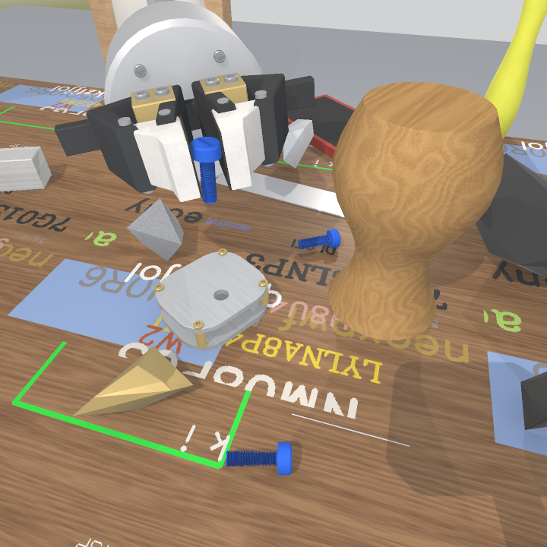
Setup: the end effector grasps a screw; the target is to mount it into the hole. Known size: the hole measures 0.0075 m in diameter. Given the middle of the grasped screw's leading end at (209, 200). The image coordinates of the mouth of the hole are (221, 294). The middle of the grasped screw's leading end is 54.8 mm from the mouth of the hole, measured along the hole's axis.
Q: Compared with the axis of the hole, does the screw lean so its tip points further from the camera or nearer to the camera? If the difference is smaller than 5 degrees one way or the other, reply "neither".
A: neither
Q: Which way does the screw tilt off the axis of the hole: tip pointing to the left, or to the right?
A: left
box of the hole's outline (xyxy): [213, 289, 228, 300]
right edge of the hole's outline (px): (228, 293)
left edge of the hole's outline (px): (213, 295)
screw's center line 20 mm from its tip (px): (206, 153)
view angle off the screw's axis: 58 degrees
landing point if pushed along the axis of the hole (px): (221, 294)
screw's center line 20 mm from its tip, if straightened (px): (204, 154)
